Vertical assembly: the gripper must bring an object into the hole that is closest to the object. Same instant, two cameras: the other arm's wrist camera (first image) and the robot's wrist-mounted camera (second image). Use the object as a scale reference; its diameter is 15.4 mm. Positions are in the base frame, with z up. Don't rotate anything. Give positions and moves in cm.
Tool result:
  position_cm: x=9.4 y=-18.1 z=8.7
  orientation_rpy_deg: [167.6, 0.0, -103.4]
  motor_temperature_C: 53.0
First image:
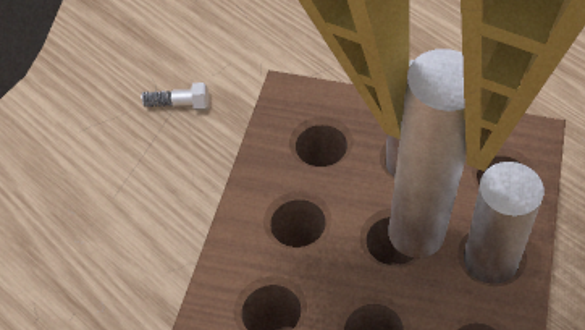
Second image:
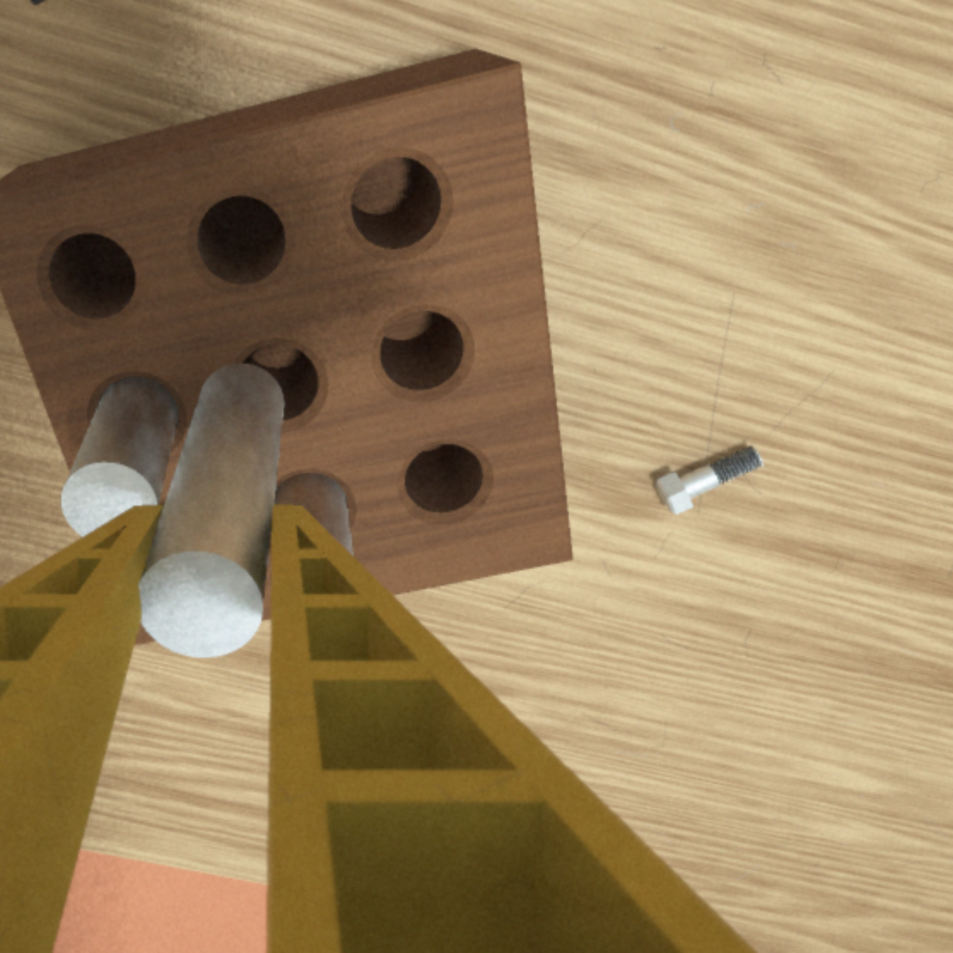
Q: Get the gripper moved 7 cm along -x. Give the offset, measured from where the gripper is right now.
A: x=-7.0 y=0.0 z=0.0
